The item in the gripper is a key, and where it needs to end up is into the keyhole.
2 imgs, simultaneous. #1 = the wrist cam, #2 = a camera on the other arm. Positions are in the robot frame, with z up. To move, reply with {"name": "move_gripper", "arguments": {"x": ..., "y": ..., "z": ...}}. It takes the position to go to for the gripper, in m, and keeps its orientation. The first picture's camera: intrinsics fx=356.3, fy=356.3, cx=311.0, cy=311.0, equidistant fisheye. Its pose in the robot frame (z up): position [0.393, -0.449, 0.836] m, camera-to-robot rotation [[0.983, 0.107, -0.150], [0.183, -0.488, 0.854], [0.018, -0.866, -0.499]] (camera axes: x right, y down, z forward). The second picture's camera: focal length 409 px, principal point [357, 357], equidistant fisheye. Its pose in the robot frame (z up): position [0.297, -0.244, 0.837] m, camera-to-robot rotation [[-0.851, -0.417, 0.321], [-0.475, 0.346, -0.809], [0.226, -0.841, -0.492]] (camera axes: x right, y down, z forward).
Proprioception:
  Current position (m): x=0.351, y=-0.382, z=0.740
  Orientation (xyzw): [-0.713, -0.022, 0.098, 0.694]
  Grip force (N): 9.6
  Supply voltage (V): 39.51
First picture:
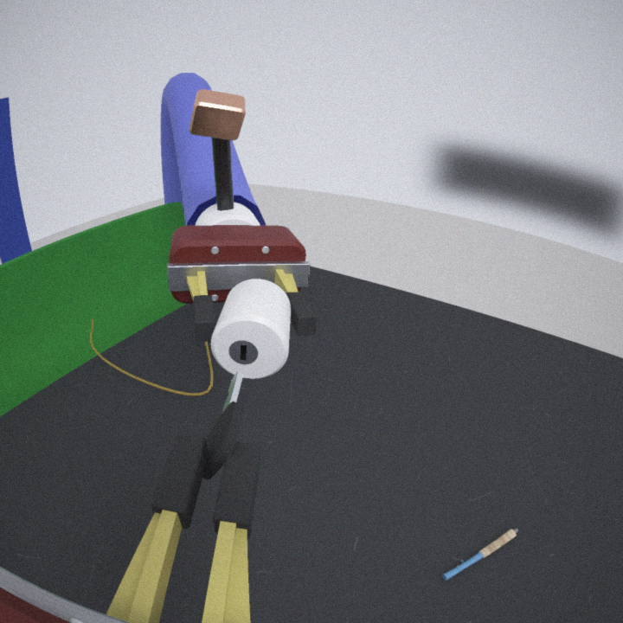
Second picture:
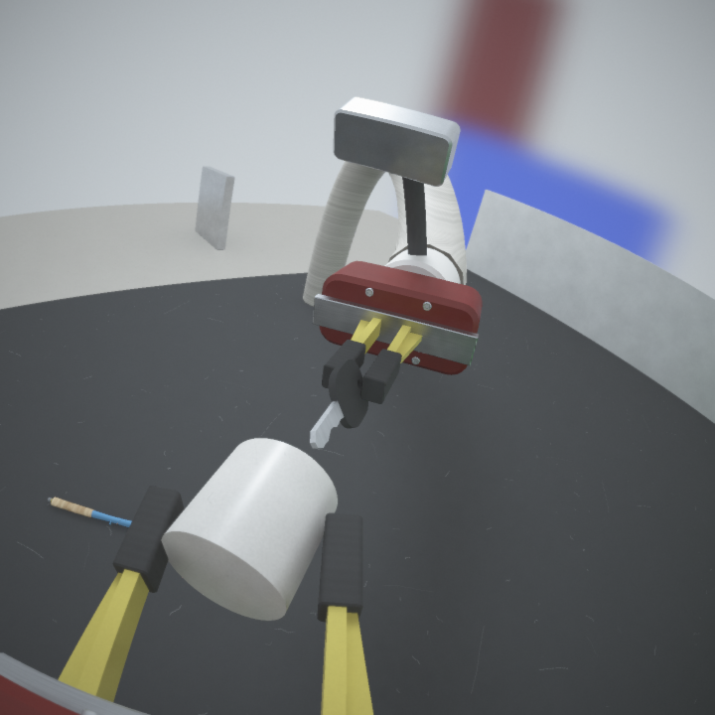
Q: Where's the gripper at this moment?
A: x=0.351, y=-0.382, z=0.740
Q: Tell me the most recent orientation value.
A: [-0.713, -0.022, 0.098, 0.694]
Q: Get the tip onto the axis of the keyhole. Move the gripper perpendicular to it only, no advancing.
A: {"name": "move_gripper", "arguments": {"x": 0.351, "y": -0.382, "z": 0.738}}
